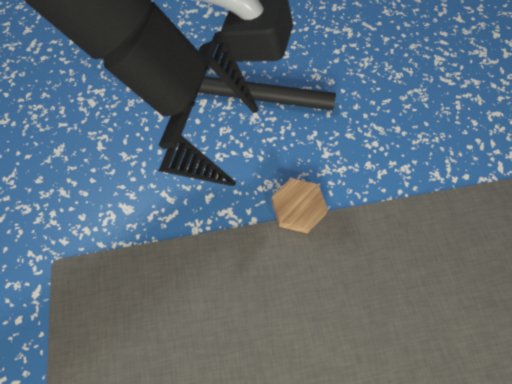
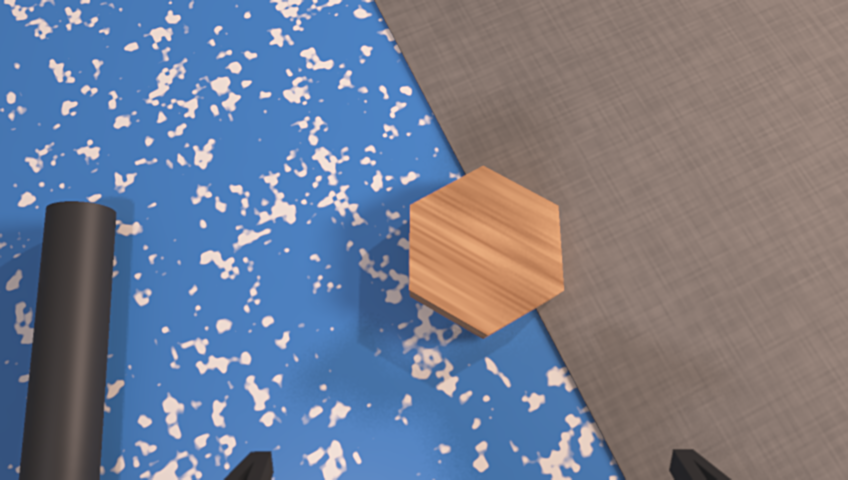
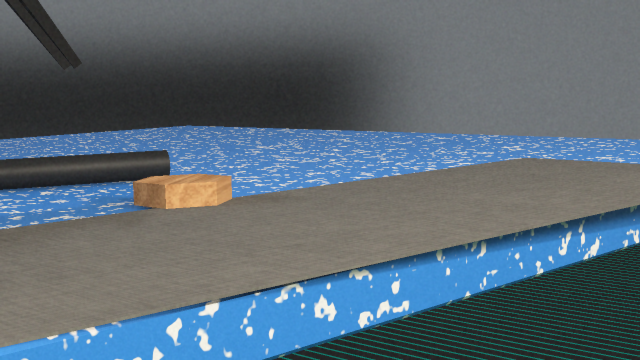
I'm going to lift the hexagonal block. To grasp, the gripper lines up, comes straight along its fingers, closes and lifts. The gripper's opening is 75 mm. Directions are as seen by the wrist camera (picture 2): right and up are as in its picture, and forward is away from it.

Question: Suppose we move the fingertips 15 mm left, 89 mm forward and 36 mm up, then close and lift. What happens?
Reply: A finger hits the hexagonal block on the way in.

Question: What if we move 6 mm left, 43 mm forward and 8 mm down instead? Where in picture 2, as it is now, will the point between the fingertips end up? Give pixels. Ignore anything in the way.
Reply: (436, 426)

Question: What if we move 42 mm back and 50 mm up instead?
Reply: (502, 162)

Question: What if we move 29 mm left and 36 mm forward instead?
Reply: (345, 403)

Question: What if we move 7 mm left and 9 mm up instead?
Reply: (434, 413)
